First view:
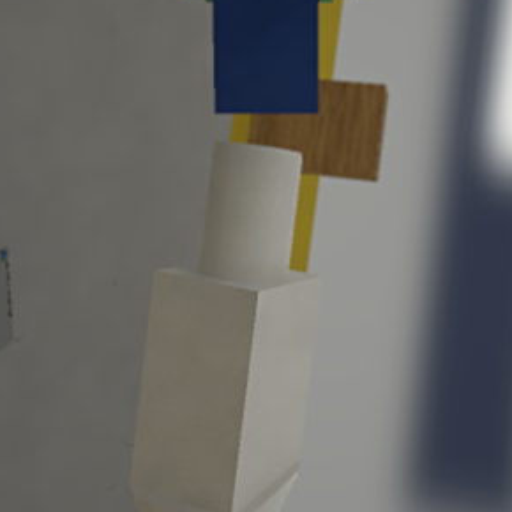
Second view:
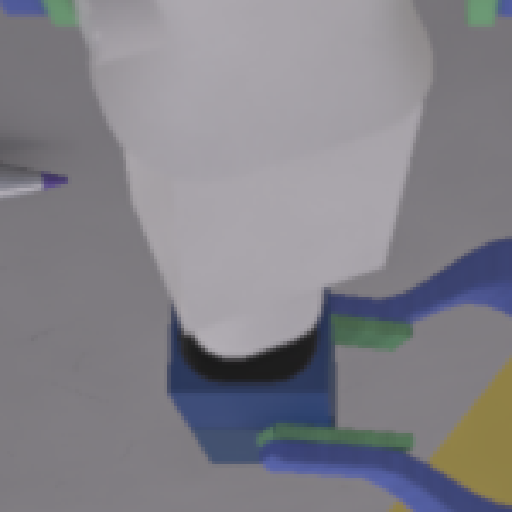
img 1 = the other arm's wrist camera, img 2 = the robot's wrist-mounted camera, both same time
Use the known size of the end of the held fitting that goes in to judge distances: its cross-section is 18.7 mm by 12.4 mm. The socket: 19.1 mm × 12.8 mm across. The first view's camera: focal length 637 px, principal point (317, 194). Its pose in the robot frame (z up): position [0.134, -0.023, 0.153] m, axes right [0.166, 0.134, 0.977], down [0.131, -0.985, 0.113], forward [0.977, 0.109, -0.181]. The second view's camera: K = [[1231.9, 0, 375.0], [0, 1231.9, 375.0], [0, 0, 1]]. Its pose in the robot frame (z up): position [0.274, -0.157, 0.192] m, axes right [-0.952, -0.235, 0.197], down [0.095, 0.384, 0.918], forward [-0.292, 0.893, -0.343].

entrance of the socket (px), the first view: (271, 114)
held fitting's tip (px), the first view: (259, 147)
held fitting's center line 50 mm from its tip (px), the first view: (225, 432)
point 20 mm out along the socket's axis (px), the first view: (272, 227)
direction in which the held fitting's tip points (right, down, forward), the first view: [0.12, -0.99, -0.02]
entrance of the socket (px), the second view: (248, 337)
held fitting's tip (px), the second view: (255, 310)
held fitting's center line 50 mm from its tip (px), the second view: (262, 99)
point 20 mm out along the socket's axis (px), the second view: (233, 290)
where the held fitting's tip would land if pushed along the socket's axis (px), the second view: (258, 323)
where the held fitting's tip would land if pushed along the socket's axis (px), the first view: (259, 114)

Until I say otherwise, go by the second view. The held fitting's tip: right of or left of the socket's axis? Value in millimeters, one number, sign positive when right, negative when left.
2.0

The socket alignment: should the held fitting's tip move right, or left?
left

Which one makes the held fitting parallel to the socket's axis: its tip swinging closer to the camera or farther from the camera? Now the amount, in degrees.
farther, 5°

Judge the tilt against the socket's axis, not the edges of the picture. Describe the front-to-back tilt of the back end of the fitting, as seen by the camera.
Leaning away from the camera

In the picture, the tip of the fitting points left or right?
left

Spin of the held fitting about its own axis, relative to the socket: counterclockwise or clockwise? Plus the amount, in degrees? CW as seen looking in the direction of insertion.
counterclockwise, 23°

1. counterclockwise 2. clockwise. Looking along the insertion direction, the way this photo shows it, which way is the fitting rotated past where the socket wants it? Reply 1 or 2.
1

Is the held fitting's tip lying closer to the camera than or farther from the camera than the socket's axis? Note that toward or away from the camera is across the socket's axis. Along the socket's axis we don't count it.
farther

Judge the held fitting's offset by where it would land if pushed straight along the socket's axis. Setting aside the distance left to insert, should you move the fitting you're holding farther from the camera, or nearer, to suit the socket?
Nearer

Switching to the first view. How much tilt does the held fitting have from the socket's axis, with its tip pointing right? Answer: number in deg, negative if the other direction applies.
7
